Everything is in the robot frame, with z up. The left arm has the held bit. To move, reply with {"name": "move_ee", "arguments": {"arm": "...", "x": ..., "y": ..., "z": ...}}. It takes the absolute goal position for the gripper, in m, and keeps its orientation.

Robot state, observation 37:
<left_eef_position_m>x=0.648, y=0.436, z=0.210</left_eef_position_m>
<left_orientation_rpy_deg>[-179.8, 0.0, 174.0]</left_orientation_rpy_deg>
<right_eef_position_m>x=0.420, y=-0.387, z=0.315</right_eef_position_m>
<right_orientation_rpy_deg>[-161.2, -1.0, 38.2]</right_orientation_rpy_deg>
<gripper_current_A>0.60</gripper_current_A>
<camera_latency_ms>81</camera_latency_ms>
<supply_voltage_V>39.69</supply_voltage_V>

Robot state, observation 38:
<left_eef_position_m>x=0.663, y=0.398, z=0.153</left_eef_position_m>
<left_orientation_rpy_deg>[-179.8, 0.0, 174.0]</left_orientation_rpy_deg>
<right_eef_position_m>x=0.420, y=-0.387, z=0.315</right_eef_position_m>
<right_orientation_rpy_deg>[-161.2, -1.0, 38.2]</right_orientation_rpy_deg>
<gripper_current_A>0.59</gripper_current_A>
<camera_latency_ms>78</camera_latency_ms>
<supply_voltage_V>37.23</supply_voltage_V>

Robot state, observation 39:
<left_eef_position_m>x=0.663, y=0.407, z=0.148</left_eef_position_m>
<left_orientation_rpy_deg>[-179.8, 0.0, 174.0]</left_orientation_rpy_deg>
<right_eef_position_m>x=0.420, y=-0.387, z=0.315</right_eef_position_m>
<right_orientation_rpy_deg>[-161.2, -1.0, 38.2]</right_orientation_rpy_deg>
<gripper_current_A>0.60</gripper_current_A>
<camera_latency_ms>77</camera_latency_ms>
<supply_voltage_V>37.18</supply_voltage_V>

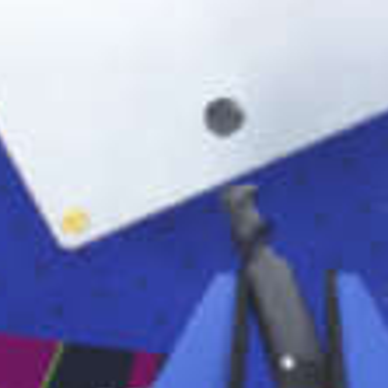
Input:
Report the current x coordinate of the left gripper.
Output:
0.663
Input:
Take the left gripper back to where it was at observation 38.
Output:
{"name": "move_ee", "arguments": {"arm": "left", "x": 0.663, "y": 0.398, "z": 0.153}}
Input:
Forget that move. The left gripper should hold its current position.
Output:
{"name": "move_ee", "arguments": {"arm": "left", "x": 0.663, "y": 0.407, "z": 0.148}}
